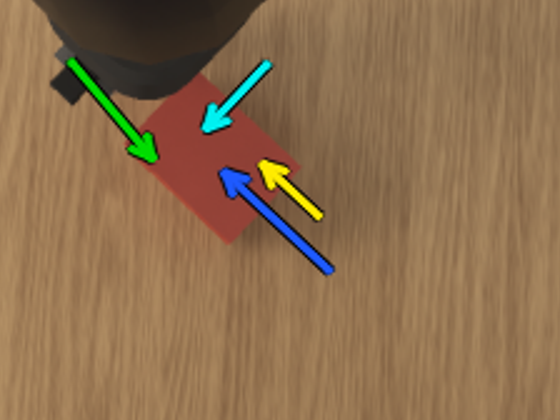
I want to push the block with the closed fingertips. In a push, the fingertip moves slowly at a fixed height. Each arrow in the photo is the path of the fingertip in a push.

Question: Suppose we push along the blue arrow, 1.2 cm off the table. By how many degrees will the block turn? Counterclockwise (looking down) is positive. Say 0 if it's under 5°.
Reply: 0
